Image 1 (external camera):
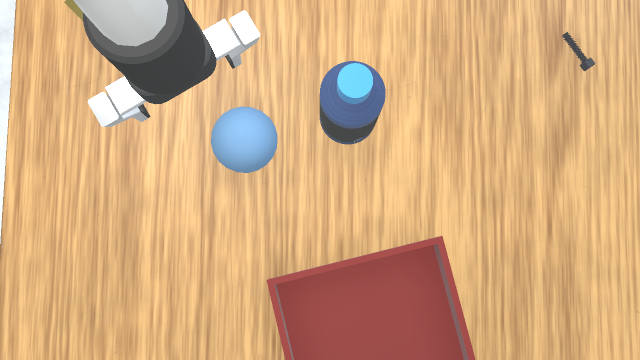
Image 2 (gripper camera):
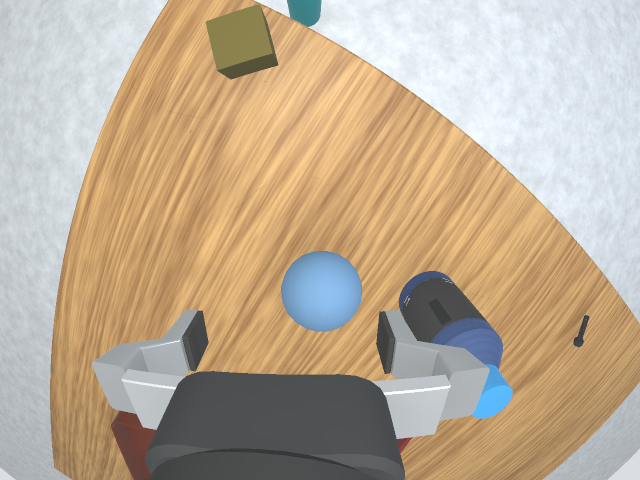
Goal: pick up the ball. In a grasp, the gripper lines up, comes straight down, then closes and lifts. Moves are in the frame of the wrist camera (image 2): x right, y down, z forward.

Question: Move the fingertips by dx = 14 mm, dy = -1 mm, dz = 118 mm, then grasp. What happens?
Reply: It's held firmly, and lifts cleanly.
